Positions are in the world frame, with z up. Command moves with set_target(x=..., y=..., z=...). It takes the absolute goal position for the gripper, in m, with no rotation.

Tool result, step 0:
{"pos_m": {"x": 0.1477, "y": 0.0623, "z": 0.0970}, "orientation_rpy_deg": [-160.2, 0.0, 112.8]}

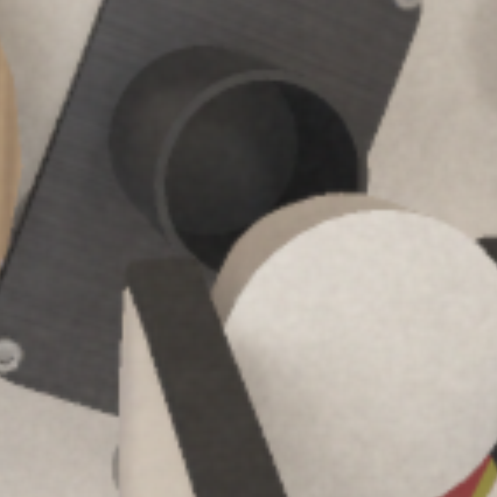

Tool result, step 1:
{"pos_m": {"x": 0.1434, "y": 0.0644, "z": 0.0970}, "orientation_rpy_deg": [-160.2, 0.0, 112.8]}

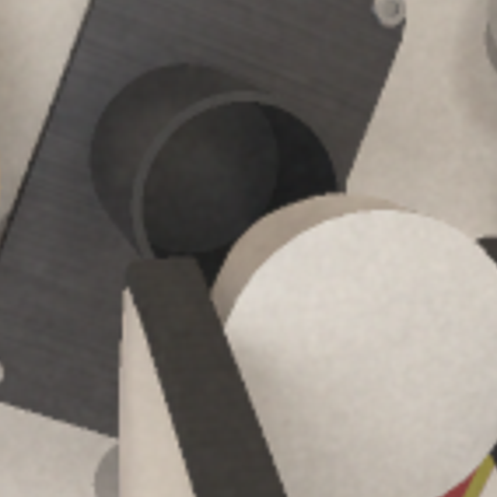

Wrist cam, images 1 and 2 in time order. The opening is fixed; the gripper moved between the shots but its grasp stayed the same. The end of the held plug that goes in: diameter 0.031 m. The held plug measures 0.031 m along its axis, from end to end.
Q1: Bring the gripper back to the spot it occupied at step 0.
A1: set_target(x=0.1477, y=0.0623, z=0.0970)
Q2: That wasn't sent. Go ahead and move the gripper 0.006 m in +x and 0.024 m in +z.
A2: set_target(x=0.1494, y=0.0644, z=0.1210)
